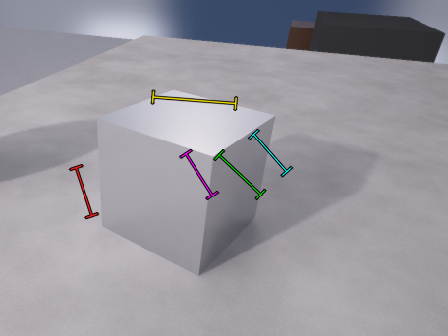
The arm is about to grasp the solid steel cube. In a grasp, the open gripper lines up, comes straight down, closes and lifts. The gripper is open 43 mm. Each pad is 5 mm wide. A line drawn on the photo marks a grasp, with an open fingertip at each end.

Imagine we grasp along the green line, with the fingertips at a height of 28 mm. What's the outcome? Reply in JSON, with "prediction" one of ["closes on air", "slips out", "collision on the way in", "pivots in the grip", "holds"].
{"prediction": "collision on the way in"}
